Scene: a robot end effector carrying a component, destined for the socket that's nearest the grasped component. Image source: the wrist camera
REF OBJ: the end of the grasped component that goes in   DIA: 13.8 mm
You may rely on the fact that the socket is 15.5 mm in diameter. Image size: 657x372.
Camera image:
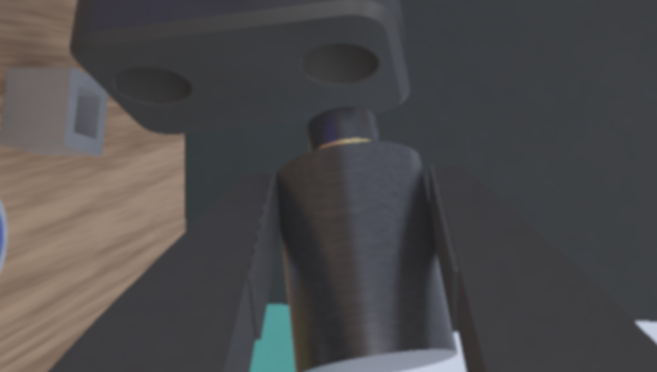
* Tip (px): [341, 122]
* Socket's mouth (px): [339, 65]
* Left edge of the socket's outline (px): [301, 66]
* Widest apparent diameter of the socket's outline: 77 px
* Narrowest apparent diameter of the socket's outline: 40 px
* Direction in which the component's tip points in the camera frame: [-0.14, -0.90, 0.41]
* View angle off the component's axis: 64.4°
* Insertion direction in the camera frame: [-0.03, -0.90, 0.43]
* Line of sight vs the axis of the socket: 58.5°
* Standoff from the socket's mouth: 11.9 mm
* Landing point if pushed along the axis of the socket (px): [339, 70]
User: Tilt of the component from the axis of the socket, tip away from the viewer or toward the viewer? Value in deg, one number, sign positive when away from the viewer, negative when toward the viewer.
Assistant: -1.2
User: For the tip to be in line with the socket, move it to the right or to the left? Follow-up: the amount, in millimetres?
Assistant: 0.0 mm
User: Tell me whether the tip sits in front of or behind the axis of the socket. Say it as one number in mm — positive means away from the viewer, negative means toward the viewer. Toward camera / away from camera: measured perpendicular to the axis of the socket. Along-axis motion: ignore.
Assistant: 2.0
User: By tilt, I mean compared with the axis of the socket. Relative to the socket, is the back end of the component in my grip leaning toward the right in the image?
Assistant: Yes
